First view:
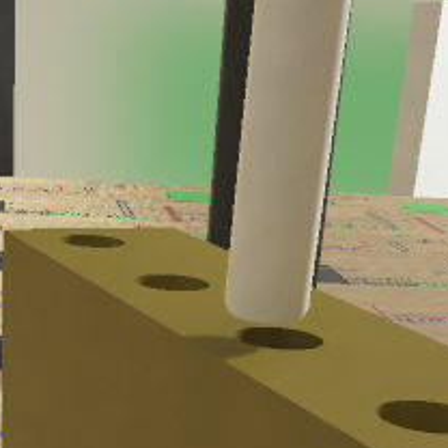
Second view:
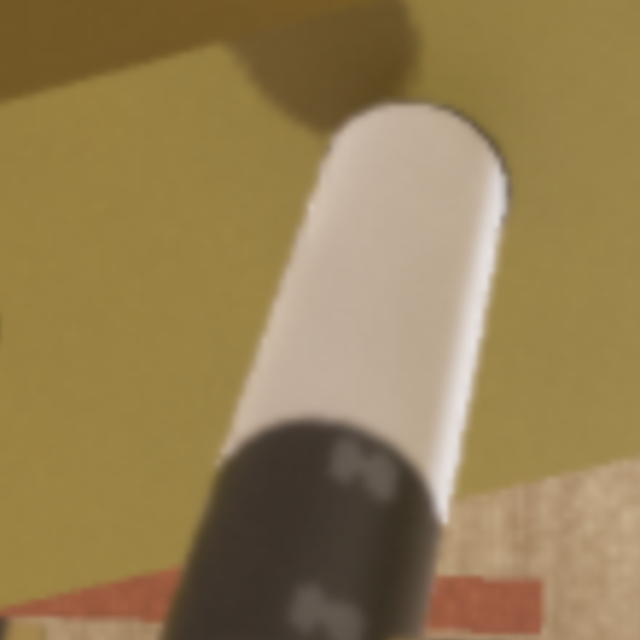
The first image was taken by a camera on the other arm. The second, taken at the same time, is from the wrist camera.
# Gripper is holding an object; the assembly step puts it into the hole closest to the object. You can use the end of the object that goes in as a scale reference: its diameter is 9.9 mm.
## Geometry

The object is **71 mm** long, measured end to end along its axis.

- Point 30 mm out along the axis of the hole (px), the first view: (309, 62)
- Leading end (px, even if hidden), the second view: (414, 180)
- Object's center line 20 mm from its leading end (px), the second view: (368, 354)
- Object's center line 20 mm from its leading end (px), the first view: (286, 132)

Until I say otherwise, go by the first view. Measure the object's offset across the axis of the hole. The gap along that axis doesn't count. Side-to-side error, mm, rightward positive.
-1.9 mm
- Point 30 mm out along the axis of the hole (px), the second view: (400, 470)
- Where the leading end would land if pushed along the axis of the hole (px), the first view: (262, 337)
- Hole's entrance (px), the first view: (278, 338)
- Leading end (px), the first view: (265, 311)
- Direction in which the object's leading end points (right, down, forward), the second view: [0.18, -0.33, 0.93]
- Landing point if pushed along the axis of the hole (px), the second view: (415, 157)

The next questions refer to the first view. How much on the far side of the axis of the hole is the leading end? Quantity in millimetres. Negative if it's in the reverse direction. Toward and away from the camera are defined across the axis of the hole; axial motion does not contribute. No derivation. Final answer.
-0.4

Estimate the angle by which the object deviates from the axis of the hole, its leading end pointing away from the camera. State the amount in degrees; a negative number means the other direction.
5

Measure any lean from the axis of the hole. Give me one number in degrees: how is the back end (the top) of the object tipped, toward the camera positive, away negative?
+5°
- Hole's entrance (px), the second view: (413, 190)
